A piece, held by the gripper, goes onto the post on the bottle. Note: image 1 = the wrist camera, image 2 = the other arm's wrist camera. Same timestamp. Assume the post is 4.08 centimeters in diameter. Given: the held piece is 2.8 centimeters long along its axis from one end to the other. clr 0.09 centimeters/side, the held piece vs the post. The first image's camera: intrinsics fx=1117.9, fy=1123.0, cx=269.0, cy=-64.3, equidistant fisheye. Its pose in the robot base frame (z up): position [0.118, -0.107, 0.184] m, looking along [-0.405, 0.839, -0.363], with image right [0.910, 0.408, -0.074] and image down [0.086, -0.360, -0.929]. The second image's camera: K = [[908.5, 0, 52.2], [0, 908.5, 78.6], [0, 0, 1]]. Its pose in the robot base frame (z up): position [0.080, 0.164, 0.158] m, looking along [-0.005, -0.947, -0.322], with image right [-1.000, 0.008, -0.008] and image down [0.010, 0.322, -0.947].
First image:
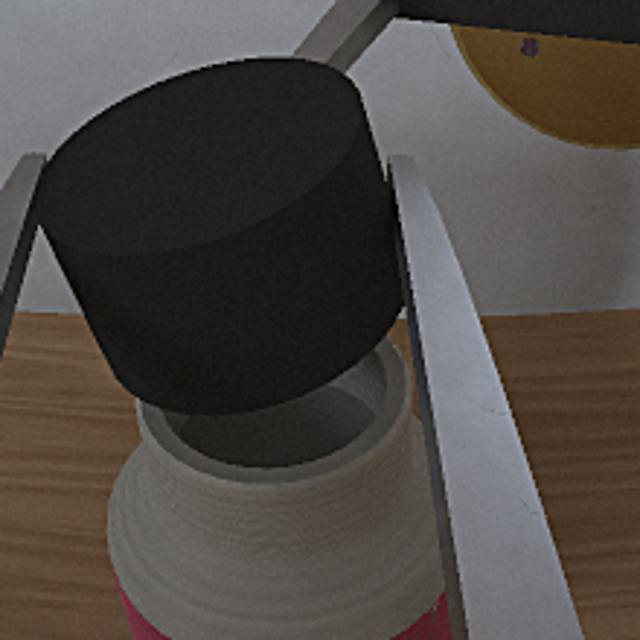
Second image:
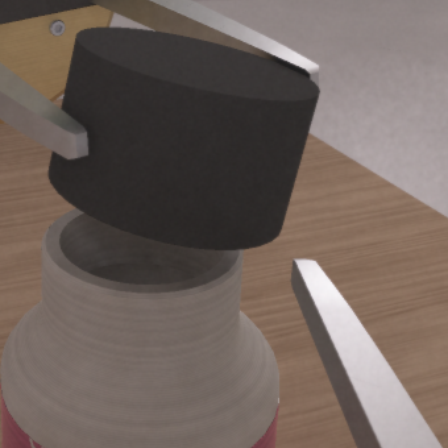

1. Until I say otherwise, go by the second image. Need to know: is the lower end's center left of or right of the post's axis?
Right
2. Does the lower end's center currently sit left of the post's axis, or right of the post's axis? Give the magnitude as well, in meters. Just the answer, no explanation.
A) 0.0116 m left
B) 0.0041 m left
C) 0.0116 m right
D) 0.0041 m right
D
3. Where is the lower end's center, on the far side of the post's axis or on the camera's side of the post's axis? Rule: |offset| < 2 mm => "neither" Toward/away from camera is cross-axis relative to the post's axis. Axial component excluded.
Camera's side
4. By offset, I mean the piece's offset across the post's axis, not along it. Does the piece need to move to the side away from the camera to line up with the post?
Yes
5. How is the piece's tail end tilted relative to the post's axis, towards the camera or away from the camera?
Away
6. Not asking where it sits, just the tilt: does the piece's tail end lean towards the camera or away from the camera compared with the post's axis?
Away
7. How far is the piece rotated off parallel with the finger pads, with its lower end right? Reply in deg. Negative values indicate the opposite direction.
-16
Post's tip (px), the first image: (272, 384)
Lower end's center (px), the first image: (255, 302)
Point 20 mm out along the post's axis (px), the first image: (262, 280)
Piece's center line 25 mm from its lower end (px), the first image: (201, 162)
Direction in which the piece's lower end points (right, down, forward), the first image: [0.28, 0.90, 0.33]
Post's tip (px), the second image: (141, 240)
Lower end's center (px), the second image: (163, 195)
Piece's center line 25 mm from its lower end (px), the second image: (193, 73)
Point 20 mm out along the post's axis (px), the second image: (143, 149)
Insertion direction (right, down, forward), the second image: [0.01, 0.95, 0.32]
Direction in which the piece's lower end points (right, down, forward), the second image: [-0.19, 0.95, 0.25]
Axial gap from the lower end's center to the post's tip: 0.0120 m
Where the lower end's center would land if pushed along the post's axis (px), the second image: (161, 250)
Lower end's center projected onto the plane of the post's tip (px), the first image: (261, 361)
